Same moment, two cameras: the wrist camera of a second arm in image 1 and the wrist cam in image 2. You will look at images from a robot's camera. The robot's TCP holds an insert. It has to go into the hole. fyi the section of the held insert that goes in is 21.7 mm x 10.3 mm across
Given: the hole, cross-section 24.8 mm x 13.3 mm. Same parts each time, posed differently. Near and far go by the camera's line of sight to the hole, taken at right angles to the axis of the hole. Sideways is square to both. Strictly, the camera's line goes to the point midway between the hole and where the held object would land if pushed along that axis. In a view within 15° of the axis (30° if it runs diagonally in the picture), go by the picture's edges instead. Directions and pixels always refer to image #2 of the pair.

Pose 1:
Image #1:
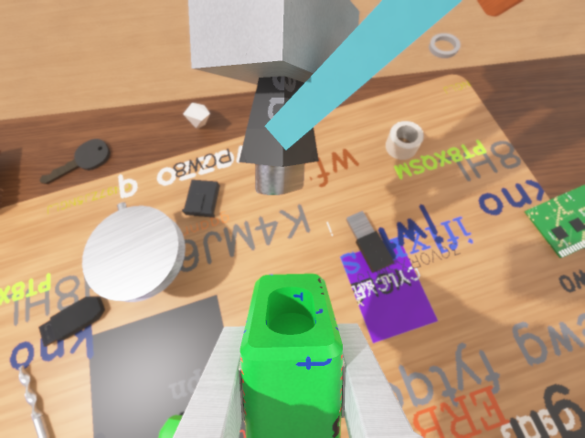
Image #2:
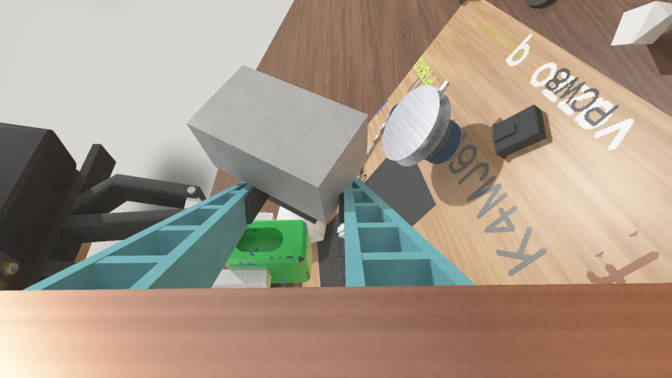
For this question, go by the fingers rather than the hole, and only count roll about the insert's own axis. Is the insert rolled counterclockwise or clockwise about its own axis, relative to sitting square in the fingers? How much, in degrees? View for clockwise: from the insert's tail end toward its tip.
clockwise, 31°
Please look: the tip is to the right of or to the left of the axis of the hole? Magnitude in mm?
right, 24.7 mm
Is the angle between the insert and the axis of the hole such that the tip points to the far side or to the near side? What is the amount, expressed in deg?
far side, 2°
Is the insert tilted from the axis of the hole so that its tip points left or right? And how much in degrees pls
right, 3°
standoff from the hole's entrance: 29.1 mm

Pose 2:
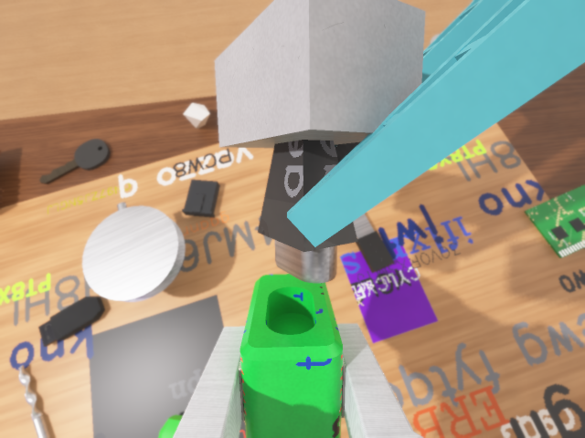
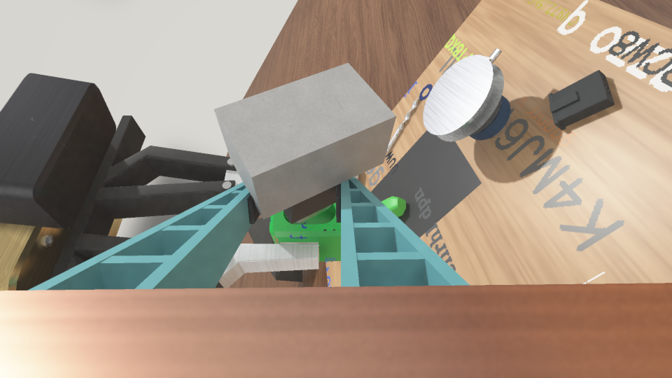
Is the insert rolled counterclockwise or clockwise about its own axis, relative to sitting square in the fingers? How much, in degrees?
counterclockwise, 30°
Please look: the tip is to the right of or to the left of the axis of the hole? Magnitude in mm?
right, 0.1 mm
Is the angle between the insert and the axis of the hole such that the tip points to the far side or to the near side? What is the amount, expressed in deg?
far side, 1°
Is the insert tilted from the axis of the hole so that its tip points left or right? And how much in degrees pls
left, 4°
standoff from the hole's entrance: 10.7 mm

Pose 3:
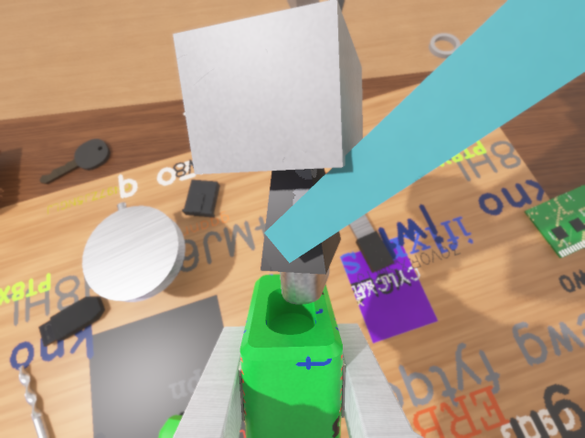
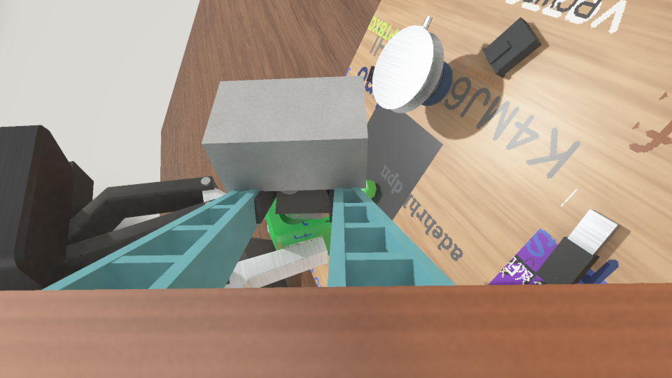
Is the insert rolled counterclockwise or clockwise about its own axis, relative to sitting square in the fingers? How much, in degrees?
0°
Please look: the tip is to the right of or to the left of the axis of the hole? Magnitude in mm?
right, 1.2 mm
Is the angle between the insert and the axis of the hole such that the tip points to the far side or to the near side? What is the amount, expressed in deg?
near side, 3°
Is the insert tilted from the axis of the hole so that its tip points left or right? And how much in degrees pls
right, 1°
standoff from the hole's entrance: 6.4 mm

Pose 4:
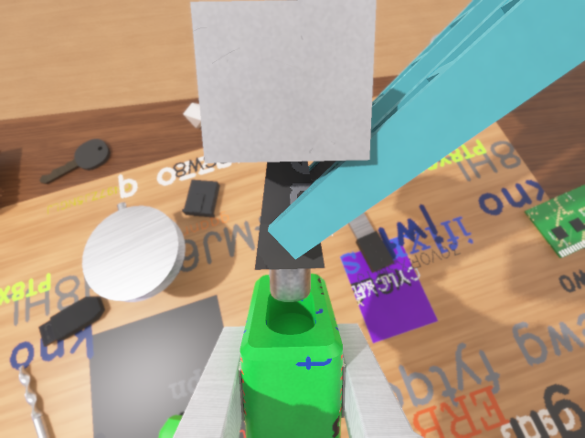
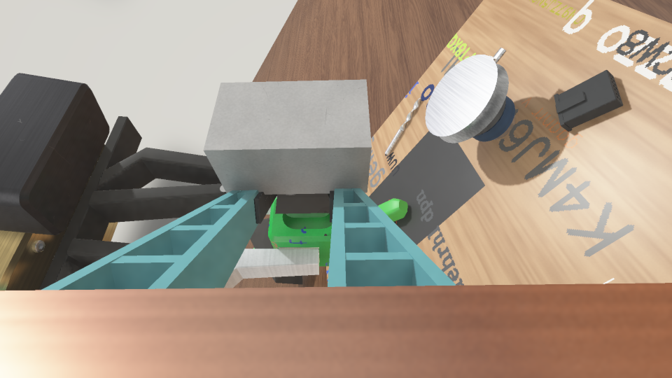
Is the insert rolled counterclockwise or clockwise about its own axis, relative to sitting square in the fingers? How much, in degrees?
0°
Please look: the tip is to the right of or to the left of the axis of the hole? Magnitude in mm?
0.0 mm
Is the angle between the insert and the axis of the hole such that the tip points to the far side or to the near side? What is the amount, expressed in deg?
0°
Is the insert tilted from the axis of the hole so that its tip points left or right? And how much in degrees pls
0°
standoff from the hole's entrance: 7.5 mm
